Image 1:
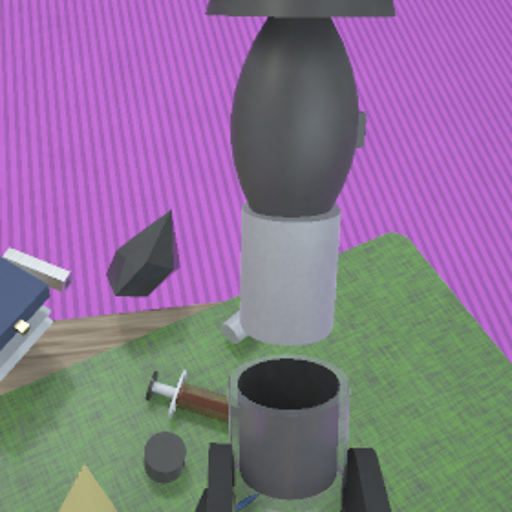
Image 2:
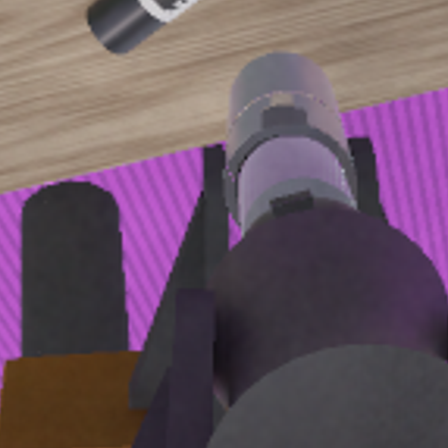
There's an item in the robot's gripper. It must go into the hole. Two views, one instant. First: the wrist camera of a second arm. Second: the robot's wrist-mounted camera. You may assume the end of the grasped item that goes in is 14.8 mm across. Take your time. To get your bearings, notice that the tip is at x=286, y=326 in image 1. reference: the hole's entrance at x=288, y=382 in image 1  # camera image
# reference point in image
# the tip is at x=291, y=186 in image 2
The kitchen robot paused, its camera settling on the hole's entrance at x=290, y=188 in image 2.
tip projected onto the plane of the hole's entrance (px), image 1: x=285, y=372

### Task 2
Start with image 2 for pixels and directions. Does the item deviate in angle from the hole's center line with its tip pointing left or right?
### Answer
left

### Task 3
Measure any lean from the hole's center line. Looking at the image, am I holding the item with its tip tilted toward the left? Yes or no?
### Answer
Yes
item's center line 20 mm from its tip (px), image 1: x=291, y=203
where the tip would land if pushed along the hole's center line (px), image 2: x=289, y=167

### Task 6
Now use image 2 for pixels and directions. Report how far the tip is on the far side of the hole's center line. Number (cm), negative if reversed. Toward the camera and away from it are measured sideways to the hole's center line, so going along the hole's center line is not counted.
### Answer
-0.31
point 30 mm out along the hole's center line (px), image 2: x=299, y=269
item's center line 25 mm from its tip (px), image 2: x=306, y=253
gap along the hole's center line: 0.84 cm
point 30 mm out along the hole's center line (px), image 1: x=289, y=199
